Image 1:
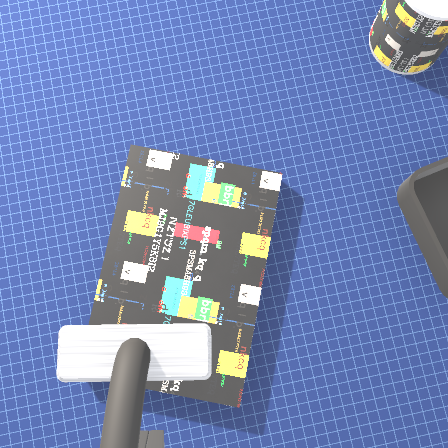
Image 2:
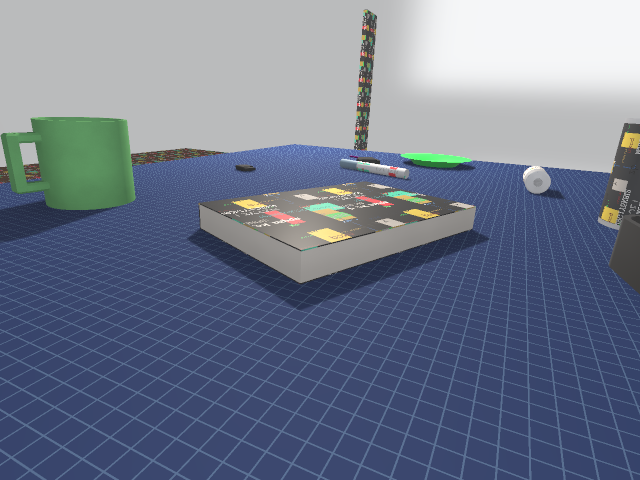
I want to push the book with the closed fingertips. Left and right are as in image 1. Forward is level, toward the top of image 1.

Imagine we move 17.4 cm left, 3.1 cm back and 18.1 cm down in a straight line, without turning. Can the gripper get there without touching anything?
No
